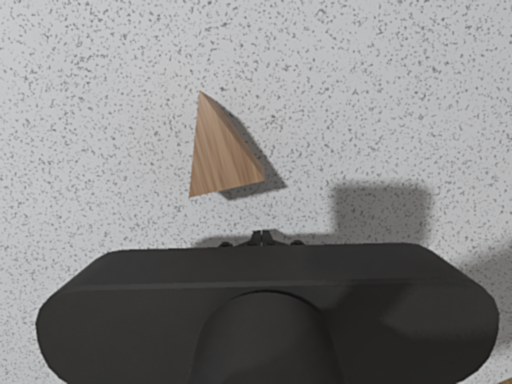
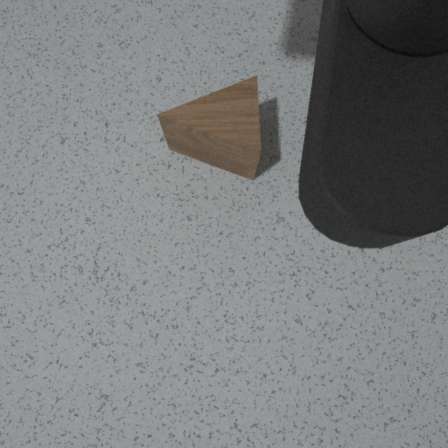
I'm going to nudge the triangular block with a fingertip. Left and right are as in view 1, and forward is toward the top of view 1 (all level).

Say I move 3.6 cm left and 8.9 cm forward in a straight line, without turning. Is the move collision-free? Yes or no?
No
